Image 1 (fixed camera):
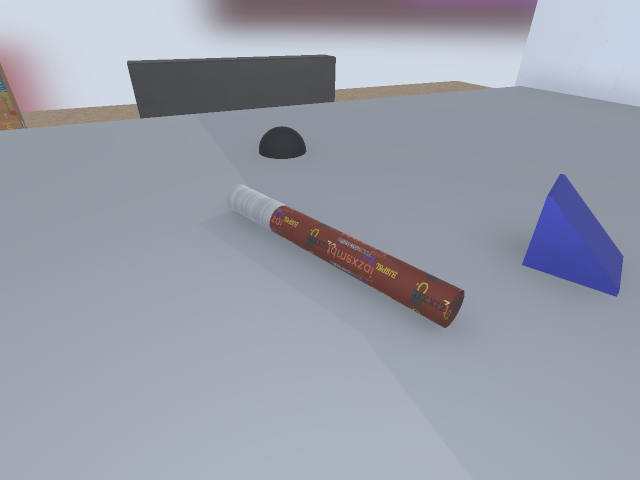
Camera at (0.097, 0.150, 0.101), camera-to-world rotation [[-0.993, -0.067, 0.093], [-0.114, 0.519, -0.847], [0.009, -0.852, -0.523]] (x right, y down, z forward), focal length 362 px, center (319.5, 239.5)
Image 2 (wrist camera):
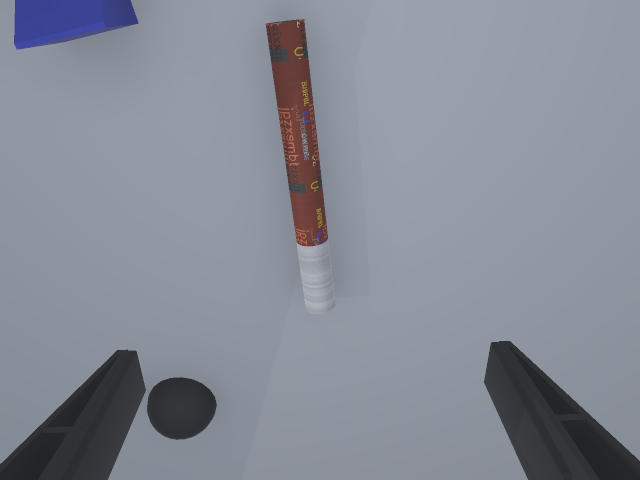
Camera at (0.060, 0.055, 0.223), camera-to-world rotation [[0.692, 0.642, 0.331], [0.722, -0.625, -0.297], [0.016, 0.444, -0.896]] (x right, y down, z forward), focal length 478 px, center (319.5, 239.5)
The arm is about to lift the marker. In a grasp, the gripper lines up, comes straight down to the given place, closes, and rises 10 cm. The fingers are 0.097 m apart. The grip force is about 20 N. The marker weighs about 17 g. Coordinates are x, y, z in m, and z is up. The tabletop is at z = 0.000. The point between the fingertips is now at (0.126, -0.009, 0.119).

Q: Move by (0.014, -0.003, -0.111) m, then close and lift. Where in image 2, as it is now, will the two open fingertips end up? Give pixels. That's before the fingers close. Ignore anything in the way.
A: (231, 236) and (424, 232)

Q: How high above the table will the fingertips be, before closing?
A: 0.007 m

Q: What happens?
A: It's held firmly, and lifts cleanly.
